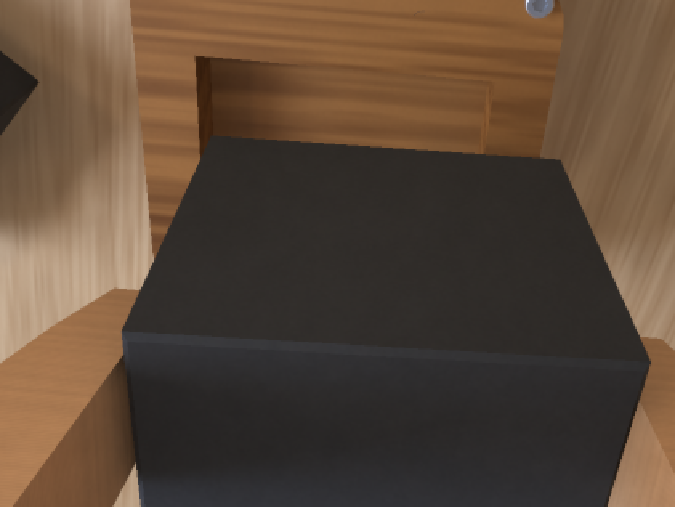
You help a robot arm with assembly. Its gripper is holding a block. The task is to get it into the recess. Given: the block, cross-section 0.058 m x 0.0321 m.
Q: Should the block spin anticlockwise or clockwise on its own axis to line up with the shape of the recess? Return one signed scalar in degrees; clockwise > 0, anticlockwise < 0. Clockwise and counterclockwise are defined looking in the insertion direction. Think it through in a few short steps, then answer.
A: Across its leading end, its midline runs from (219, 220) to (538, 241)
Matched to the recess, that would run from (219, 220) to (538, 240)
So it's rolled about 0°
So: 0
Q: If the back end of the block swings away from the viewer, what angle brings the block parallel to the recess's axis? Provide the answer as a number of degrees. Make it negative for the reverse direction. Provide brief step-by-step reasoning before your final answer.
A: Leading end at (380, 230)
50 mm back along its center line: (379, 419)
If it were straight, that would be at (361, 424)
The difference has a component of 7.5 px toward the viewer
At about 5.96 px/mm, that's 7.5 / 5.96 = 1.3 mm
Its back end leans asin(1.3 / 50) = 1° that way, so its leading end points away from the viewer
So: +1
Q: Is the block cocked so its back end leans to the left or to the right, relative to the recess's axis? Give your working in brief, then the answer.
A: Leading end at (380, 230)
50 mm back along its center line: (379, 419)
If it were straight, that would be at (361, 424)
The difference has a component of 17.5 px to the right
At about 7.92 px/mm, that's 17.5 / 7.92 = 2.2 mm
Its back end leans asin(2.2 / 50) = 3° that way, so its leading end points to the left
So: Right
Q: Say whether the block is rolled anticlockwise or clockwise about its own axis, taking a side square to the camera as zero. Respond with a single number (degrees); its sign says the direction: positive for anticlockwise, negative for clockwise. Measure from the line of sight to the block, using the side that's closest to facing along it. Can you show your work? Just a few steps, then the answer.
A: Across its leading end, its midline runs from (219, 220) to (538, 241)
Square to the camera, that would run from (220, 230) to (540, 231)
So it's rolled about 4° clockwise
So: -4
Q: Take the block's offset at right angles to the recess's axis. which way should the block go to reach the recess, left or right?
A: left
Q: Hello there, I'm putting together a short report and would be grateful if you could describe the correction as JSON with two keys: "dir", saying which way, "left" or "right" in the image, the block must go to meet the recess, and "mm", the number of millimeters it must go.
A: {"dir": "left", "mm": 9.8}
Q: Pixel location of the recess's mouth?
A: (341, 147)
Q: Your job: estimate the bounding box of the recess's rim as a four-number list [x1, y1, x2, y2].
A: [194, 55, 495, 229]
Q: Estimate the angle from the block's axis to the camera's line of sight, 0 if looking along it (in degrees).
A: 28°
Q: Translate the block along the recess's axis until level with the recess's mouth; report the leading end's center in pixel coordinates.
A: (387, 157)
